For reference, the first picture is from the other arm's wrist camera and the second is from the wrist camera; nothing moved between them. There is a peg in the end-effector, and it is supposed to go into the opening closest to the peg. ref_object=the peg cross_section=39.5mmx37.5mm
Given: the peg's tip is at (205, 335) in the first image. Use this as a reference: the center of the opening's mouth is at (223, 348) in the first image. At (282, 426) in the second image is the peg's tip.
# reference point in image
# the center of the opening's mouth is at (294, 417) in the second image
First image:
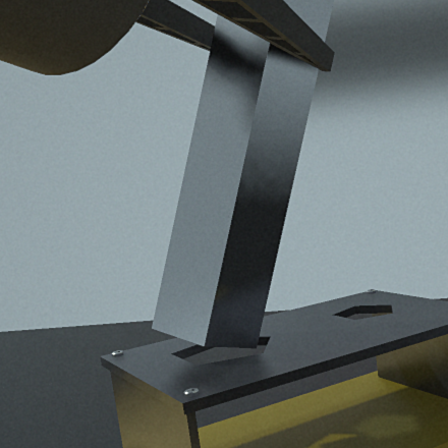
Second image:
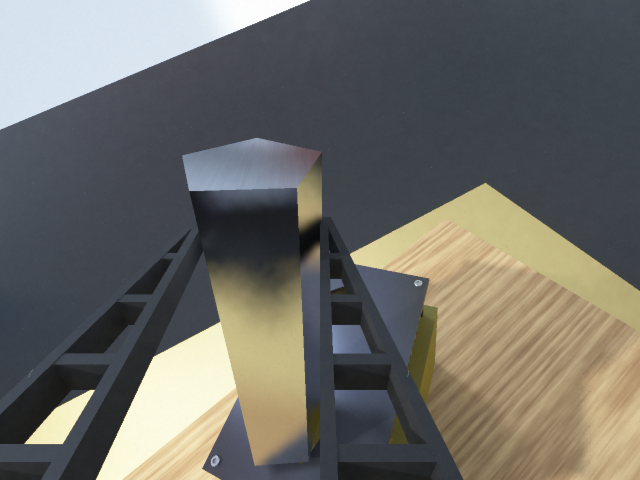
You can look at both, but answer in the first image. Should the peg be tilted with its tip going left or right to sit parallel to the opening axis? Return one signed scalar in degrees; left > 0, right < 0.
-20
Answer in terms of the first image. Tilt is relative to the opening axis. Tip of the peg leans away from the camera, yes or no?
No
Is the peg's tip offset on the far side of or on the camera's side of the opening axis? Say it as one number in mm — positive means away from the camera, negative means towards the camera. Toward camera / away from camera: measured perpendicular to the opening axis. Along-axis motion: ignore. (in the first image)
-1.0
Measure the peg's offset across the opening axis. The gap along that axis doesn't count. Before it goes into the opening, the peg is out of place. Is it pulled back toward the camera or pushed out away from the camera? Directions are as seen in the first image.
Pulled back
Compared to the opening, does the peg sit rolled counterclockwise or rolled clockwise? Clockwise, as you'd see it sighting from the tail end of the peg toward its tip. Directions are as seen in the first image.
Counterclockwise
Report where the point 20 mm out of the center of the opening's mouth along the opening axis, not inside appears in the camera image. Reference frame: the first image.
(216, 298)
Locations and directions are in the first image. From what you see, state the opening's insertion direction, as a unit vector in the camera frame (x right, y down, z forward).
[0.11, 0.98, 0.18]
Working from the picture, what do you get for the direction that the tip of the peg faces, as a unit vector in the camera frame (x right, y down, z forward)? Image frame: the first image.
[-0.22, 0.97, 0.08]
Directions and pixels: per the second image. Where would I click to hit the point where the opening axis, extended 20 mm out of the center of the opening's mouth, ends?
(282, 407)
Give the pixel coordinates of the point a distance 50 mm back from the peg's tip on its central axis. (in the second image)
(274, 364)
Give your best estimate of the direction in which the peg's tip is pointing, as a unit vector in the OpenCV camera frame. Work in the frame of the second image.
[0.00, 0.83, 0.56]
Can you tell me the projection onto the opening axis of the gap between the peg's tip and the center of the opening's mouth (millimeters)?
6.5 mm
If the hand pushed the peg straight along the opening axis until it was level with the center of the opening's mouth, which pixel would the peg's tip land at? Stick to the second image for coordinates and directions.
(286, 429)
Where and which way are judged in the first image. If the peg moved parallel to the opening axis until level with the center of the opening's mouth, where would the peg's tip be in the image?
(207, 351)
